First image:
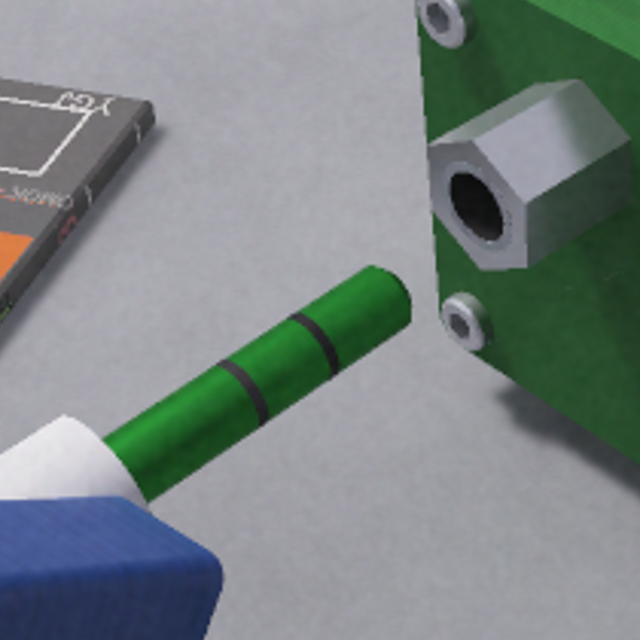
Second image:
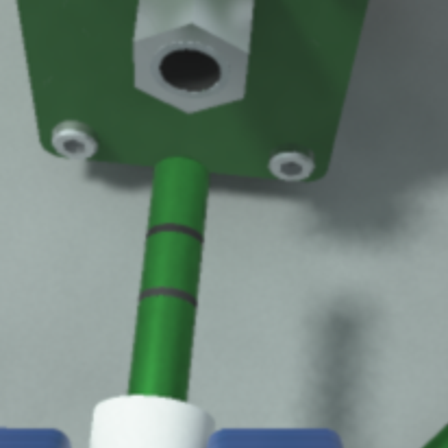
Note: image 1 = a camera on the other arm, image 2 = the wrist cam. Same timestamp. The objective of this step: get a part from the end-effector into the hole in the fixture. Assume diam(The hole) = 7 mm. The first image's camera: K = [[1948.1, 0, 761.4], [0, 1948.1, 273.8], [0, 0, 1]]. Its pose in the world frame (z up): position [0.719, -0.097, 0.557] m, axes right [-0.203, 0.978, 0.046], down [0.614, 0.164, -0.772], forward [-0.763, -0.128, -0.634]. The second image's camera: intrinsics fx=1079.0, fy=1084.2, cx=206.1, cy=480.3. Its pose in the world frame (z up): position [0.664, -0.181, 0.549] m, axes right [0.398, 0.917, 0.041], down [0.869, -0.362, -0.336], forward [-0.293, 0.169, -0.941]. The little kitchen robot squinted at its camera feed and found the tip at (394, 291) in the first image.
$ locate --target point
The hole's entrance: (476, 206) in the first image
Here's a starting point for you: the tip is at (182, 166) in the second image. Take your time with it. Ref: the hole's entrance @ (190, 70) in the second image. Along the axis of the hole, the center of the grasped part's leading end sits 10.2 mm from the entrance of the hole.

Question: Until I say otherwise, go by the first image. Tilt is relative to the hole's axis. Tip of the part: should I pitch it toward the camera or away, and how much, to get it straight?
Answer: Away, 2.0°

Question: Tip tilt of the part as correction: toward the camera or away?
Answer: As correction, the tip should be tilted 2.0° away from the camera.

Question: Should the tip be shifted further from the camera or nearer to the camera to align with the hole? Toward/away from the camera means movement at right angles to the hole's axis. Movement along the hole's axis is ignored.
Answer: nearer

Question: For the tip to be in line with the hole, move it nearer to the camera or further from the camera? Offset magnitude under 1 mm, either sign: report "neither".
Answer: nearer
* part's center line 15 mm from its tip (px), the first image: (258, 382)
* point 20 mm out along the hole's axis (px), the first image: (299, 312)
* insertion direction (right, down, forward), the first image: [0.65, -0.46, 0.61]
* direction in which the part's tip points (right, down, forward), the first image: [0.65, -0.50, 0.58]
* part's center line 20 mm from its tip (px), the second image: (164, 330)
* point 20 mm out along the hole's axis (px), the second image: (172, 224)
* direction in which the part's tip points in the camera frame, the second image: [0.09, -0.95, 0.29]
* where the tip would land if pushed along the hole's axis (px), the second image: (191, 92)
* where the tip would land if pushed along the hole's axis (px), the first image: (480, 238)
